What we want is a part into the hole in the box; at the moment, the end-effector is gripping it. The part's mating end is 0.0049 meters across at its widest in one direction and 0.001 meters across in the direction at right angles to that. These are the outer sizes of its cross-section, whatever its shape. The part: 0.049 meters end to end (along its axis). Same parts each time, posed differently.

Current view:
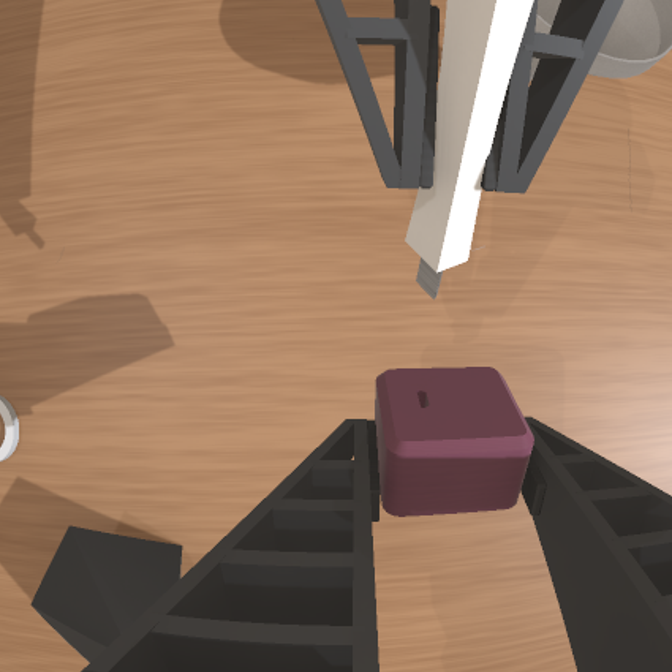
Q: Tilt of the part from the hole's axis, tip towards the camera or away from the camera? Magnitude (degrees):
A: Away, 20 degrees
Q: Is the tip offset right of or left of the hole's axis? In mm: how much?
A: Left, 0.9 mm
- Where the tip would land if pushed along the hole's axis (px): (418, 395)
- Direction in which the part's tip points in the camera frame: [-0.07, 0.61, 0.79]

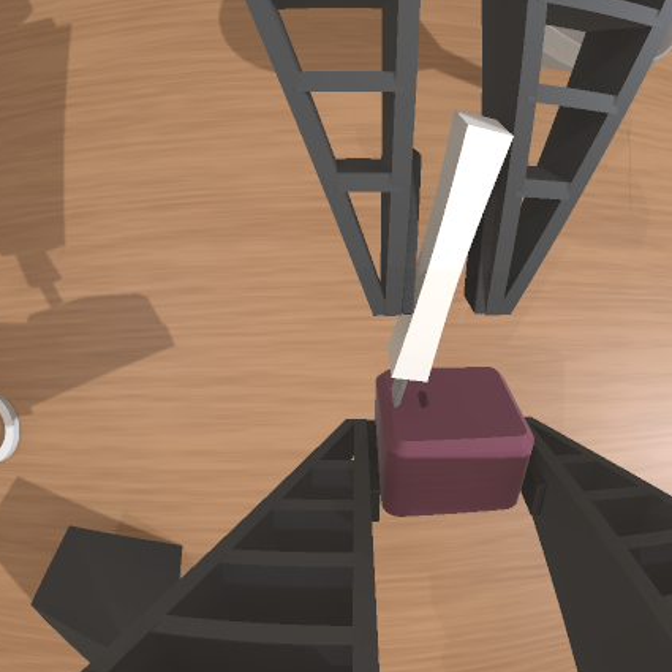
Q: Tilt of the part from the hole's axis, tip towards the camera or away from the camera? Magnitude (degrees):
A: Away, 8 degrees
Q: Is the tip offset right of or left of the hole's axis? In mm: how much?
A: Left, 4.9 mm
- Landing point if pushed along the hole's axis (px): (395, 400)
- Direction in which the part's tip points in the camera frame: [-0.19, 0.75, 0.64]

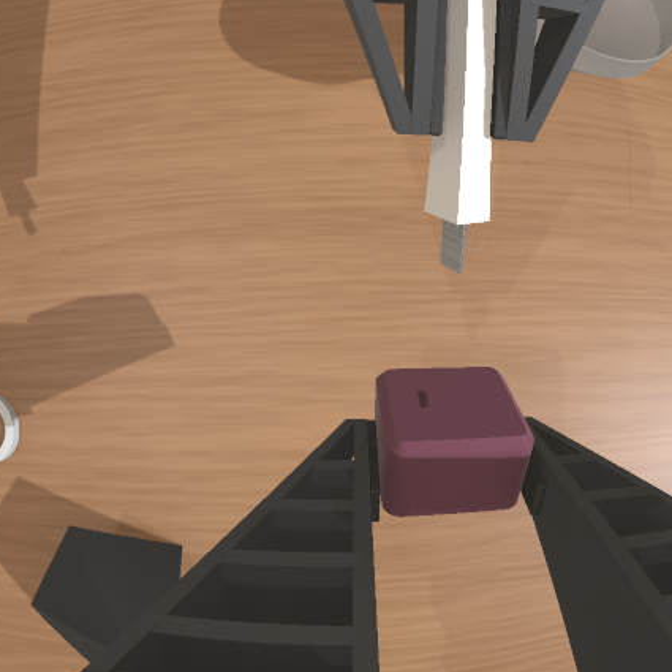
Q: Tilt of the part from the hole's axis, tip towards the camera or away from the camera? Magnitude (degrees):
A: 0 degrees
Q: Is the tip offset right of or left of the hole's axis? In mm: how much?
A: Right, 2.7 mm
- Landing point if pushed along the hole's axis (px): (438, 407)
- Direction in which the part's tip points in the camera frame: [-0.01, 0.86, 0.51]

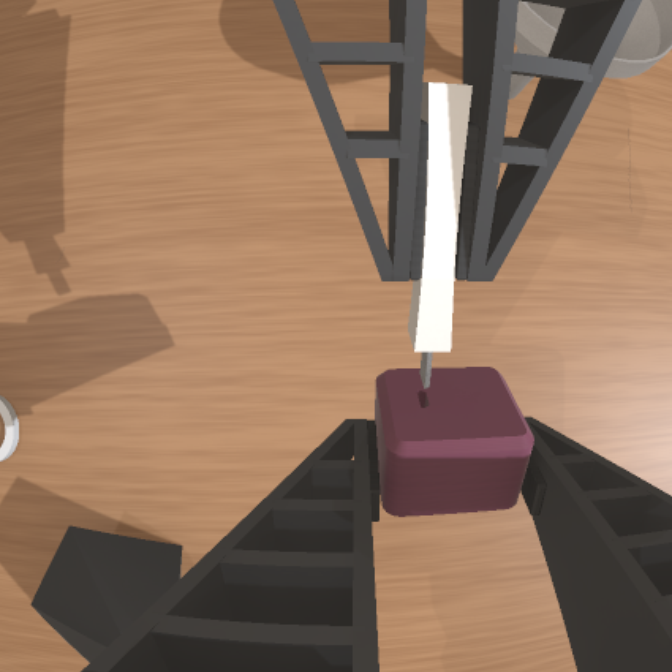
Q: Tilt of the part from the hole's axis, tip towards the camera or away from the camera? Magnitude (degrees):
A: 0 degrees
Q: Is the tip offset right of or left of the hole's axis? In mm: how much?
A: 0.0 mm
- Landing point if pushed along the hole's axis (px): (423, 398)
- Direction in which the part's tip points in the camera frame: [-0.01, 0.86, 0.52]

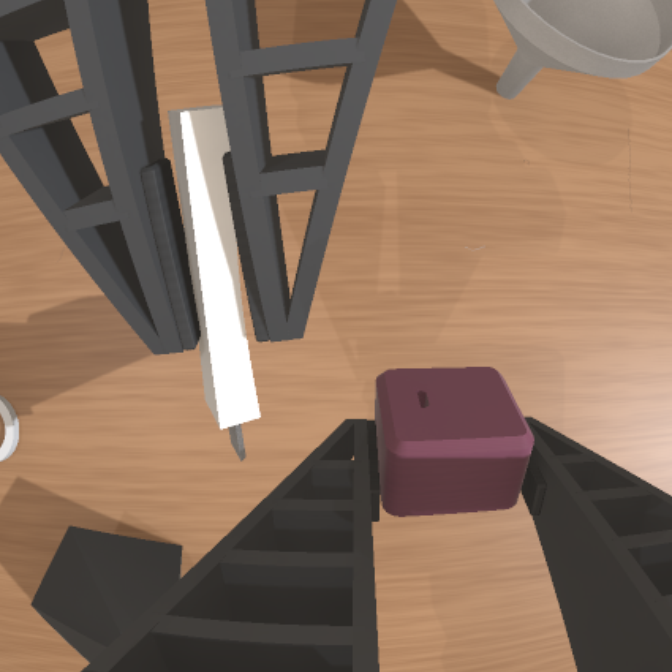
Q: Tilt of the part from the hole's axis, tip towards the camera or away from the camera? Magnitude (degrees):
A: 0 degrees
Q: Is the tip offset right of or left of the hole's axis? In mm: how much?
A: Left, 30.2 mm
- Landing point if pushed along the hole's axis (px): (240, 457)
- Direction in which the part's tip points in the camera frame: [-0.01, 0.85, 0.52]

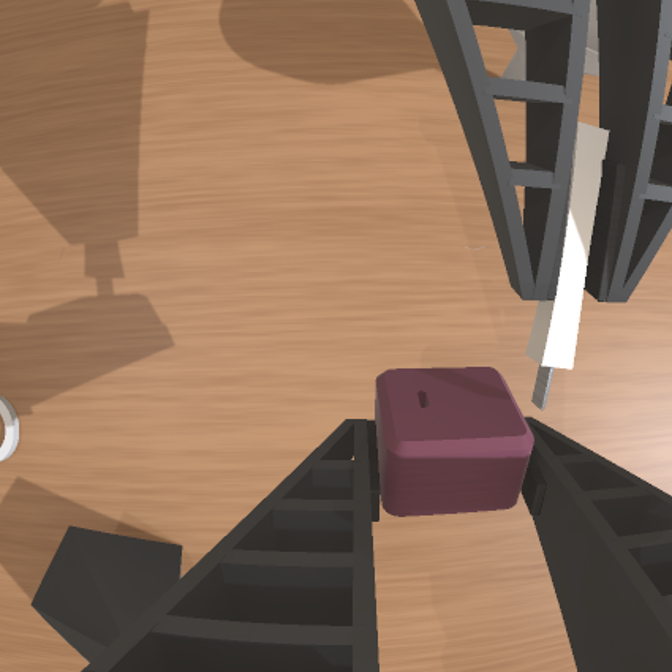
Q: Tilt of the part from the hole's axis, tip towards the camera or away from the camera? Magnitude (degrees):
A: Towards, 19 degrees
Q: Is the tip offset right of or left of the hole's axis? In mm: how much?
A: Right, 20.5 mm
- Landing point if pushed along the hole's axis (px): (537, 409)
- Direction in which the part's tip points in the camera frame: [-0.13, 0.96, 0.24]
